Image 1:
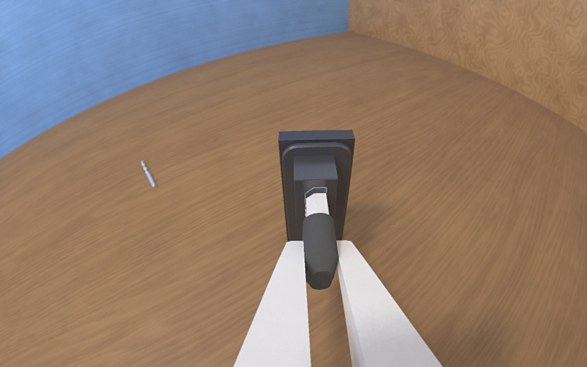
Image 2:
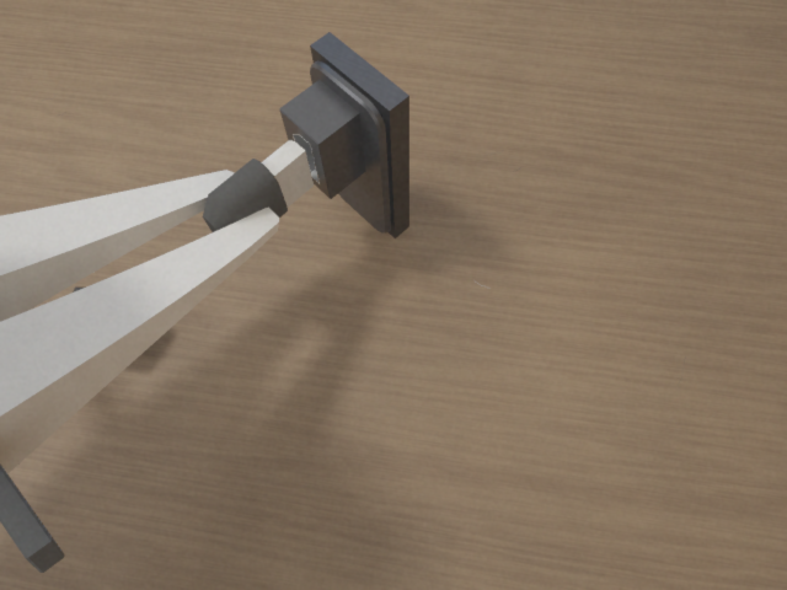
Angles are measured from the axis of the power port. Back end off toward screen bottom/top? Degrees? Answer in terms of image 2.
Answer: Toward screen bottom, 2°
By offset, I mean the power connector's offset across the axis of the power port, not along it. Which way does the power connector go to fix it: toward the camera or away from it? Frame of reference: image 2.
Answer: Toward the camera, 1 mm.
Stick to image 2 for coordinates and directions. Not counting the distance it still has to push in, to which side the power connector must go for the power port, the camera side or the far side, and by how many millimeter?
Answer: To the camera side, 1 mm.
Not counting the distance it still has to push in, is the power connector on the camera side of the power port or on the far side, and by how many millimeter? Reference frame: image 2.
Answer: On the far side, 1 mm.
